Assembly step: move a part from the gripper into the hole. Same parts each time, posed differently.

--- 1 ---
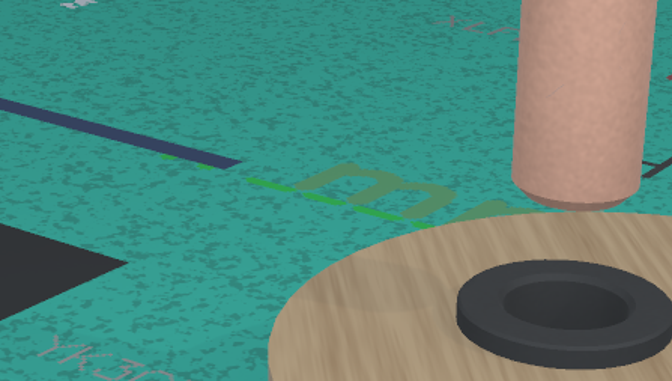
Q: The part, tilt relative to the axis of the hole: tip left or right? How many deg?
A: 0.0°
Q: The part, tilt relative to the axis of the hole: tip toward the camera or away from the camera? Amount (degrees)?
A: 0.0°
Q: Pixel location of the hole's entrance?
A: x=566, y=300
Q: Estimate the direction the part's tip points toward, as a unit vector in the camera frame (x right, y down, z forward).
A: [-0.06, 0.90, 0.44]

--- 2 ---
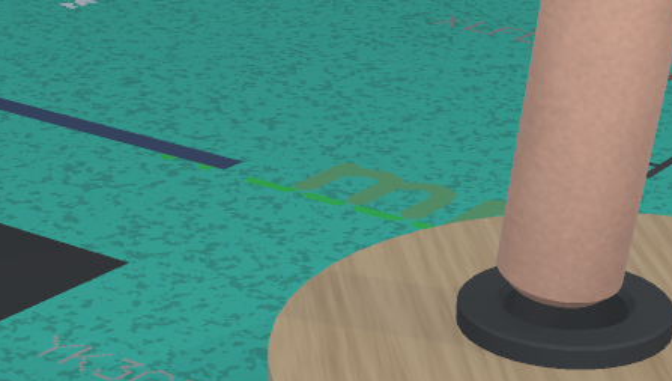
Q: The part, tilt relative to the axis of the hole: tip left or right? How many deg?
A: Left, 6.1°
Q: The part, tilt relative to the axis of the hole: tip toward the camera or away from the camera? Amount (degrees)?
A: Away, 5.7°
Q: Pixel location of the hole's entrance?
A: x=566, y=300
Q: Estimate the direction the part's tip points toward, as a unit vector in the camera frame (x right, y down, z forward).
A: [-0.16, 0.84, 0.52]

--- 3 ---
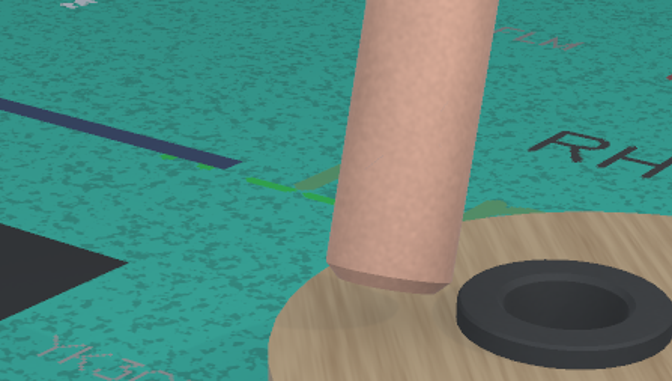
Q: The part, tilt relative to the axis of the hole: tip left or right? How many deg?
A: Left, 6.7°
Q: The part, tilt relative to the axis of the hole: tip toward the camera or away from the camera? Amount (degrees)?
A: Toward, 18.4°
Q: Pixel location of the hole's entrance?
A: x=566, y=300
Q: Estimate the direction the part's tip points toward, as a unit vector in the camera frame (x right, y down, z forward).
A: [-0.17, 0.98, 0.13]

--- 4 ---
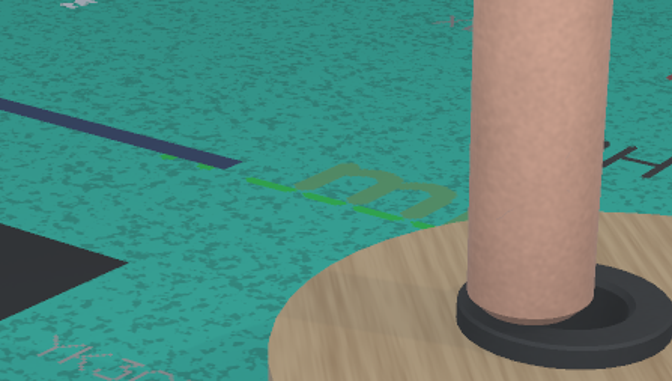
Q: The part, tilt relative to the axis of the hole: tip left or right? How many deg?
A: Right, 1.0°
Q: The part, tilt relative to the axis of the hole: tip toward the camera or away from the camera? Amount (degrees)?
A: Away, 2.8°
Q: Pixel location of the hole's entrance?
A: x=566, y=300
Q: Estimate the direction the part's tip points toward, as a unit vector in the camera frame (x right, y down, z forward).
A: [-0.04, 0.88, 0.48]

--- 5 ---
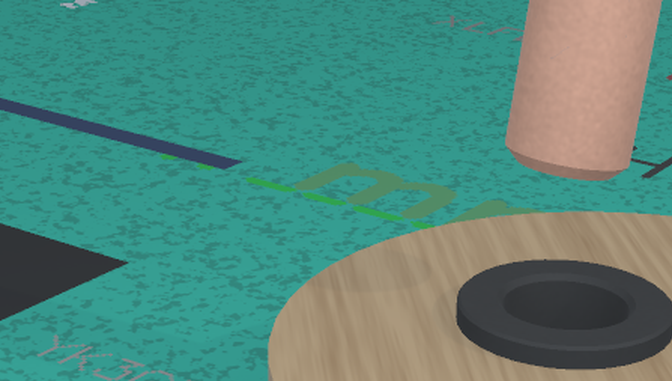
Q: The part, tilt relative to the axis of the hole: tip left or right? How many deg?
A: Left, 6.2°
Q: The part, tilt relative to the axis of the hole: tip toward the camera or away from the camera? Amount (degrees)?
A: Toward, 7.4°
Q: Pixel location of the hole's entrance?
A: x=566, y=300
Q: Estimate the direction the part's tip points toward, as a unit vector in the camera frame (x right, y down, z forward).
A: [-0.17, 0.93, 0.32]

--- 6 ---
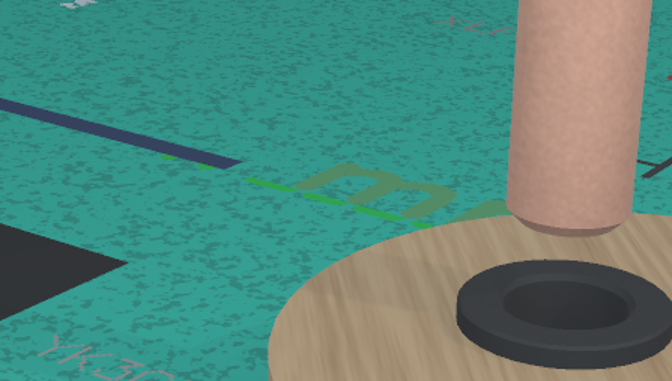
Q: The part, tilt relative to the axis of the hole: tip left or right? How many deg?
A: Left, 0.3°
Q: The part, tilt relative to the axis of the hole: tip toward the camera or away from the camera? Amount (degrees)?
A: Toward, 1.6°
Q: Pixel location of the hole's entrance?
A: x=566, y=300
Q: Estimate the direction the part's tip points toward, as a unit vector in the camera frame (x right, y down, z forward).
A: [-0.07, 0.91, 0.41]

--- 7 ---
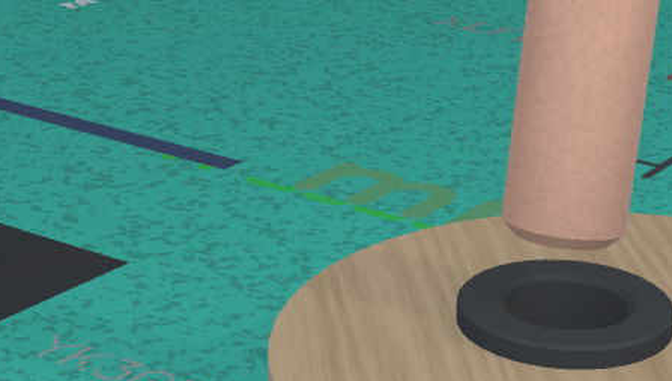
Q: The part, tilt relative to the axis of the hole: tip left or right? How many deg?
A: Left, 3.4°
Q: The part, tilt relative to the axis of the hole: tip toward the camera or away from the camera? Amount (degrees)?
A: Toward, 8.7°
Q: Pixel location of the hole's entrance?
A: x=566, y=300
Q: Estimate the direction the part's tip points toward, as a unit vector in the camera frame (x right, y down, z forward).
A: [-0.13, 0.95, 0.30]

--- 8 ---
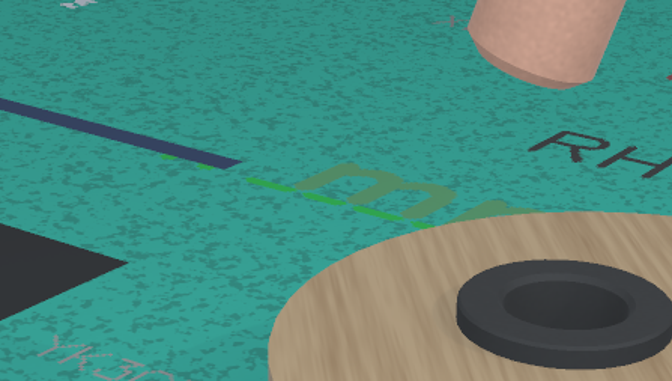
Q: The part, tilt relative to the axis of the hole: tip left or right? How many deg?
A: Left, 17.7°
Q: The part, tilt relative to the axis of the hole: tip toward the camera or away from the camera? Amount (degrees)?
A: Away, 2.7°
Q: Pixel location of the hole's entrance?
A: x=566, y=300
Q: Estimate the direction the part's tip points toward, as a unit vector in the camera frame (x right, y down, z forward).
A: [-0.36, 0.81, 0.46]
